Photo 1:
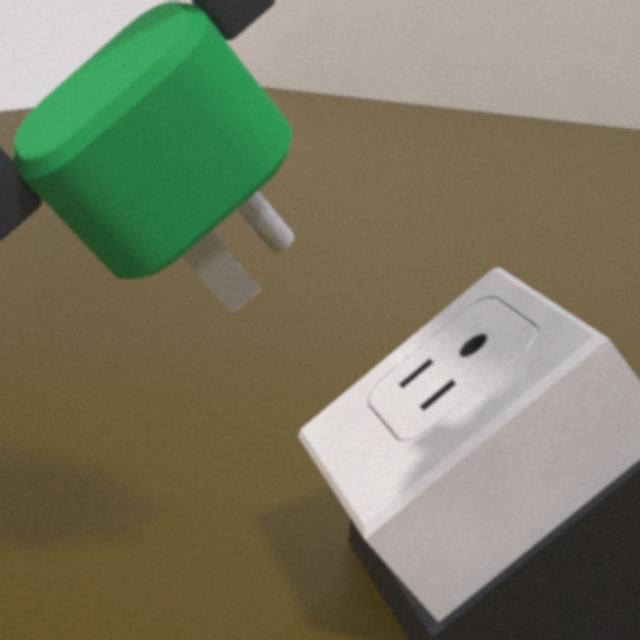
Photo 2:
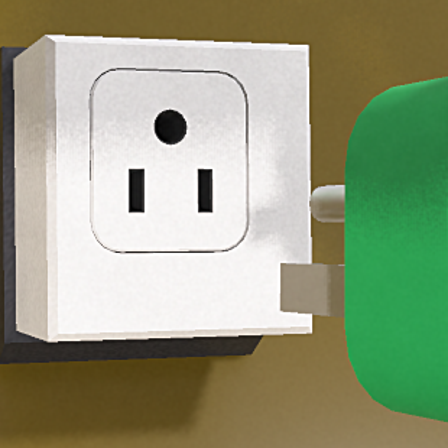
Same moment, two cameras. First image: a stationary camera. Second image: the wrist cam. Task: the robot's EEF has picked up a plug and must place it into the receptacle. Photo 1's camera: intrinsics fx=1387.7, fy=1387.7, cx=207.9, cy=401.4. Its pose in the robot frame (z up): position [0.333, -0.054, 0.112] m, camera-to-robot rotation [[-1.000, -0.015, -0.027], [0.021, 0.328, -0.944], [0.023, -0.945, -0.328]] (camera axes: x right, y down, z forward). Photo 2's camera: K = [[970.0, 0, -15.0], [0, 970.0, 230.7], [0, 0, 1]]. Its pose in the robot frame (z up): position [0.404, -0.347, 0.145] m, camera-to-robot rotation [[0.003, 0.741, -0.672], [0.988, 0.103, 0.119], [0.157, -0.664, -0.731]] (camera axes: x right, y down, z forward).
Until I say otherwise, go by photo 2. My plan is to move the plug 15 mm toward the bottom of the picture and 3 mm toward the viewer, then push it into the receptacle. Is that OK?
Not yet. That move goes the wrong way. Tilt the plug's tail end 10° toward the viewer, pivoting on its leading end. Move the plug 15 mm toward the top of the picture and 3 mm toward the viewer. Then push it straight in.
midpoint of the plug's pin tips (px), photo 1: (257, 267)
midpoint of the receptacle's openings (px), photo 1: (448, 365)
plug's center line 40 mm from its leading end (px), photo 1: (112, 95)
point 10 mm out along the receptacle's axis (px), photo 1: (417, 327)
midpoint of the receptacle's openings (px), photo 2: (170, 161)
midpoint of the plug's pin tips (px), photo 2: (320, 248)
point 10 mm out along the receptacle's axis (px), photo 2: (195, 155)
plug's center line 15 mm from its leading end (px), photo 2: (409, 248)
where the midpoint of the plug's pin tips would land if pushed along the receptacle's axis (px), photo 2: (194, 247)
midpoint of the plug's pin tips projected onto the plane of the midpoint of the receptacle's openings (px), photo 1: (392, 425)
